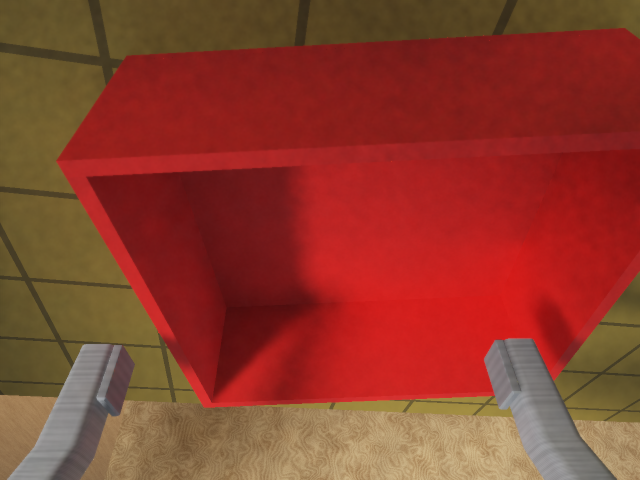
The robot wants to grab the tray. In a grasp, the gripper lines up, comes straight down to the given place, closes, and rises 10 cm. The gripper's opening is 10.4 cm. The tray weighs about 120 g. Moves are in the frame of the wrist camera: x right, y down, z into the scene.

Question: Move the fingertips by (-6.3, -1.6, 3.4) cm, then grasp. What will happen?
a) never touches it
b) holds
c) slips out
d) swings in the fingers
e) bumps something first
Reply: b

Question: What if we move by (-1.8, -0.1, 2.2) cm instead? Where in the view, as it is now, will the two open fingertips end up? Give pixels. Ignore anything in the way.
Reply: (105, 334) and (411, 330)

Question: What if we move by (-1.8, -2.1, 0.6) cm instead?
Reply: (76, 279) and (421, 275)

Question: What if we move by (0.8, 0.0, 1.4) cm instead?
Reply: (175, 341) and (498, 337)

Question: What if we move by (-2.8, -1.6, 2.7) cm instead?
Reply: (82, 288) and (378, 285)
